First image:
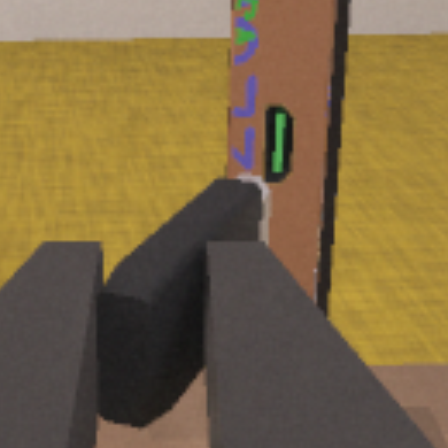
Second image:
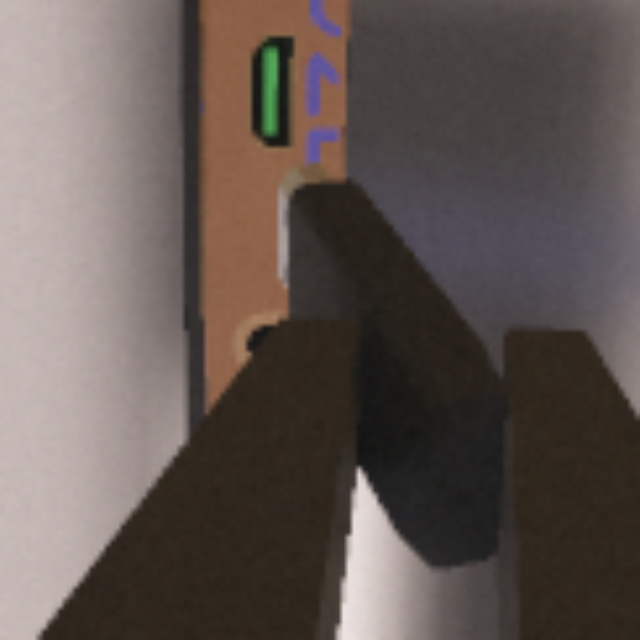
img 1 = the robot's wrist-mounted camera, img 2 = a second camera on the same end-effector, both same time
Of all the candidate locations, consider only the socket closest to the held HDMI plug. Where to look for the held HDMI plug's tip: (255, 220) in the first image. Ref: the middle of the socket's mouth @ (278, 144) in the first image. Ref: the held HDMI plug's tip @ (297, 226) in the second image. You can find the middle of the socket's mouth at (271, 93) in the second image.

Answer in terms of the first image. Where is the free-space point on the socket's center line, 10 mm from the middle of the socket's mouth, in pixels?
(273, 161)

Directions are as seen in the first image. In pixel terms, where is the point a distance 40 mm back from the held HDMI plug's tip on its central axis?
(151, 330)

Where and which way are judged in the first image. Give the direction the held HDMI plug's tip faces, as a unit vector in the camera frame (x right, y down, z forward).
[0.37, -0.34, 0.87]

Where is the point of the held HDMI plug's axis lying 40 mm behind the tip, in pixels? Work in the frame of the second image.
(431, 428)

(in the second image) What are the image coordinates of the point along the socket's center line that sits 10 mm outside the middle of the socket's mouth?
(277, 122)

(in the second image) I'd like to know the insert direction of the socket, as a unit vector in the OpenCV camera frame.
[-0.17, -0.41, 0.89]

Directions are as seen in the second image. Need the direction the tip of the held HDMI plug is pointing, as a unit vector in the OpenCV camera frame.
[-0.36, -0.41, 0.84]

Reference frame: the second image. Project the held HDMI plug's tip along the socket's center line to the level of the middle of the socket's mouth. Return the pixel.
(272, 93)

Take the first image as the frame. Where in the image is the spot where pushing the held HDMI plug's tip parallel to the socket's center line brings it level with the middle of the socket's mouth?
(277, 144)

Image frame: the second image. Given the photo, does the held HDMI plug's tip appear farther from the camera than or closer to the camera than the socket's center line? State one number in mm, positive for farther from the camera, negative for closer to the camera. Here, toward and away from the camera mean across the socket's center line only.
0.1

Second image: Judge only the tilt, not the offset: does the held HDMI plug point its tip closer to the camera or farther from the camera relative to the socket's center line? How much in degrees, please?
closer, 3 deg

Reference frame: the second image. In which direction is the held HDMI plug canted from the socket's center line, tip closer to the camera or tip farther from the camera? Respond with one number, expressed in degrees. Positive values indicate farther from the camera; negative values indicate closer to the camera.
-3

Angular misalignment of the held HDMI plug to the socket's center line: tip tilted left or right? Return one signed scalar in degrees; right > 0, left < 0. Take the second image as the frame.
-11

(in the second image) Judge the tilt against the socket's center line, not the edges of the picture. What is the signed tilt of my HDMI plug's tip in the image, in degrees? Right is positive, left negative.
-11°
